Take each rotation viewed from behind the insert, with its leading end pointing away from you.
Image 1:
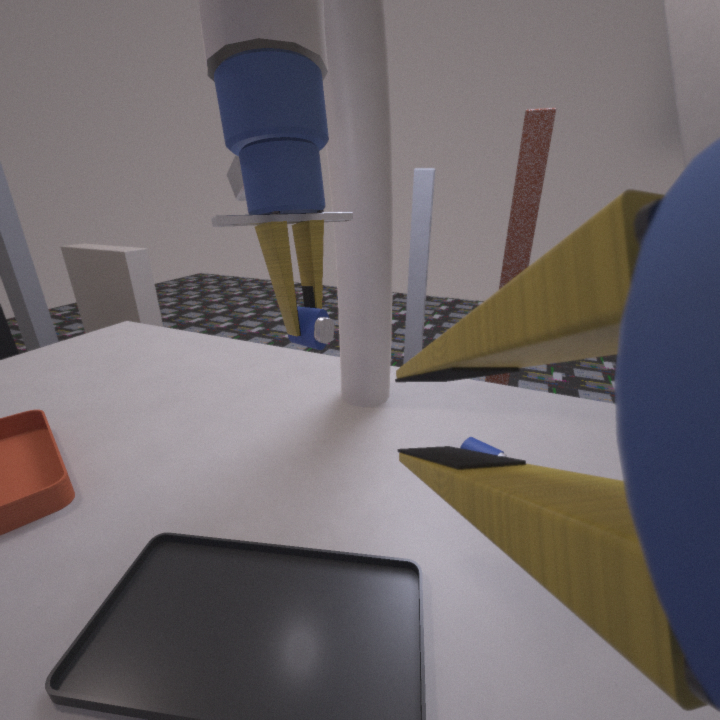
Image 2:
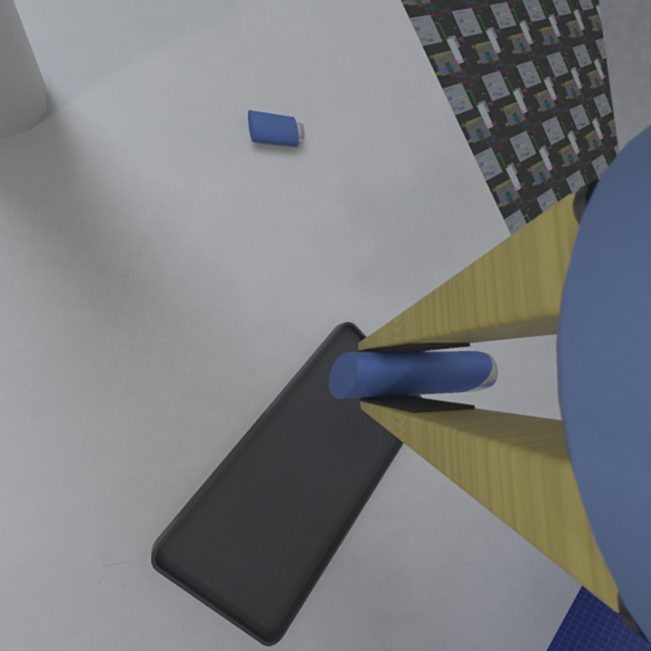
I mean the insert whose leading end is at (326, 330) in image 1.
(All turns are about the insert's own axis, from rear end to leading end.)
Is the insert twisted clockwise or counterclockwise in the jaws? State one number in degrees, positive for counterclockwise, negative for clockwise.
13.3
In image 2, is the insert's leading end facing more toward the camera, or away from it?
Away
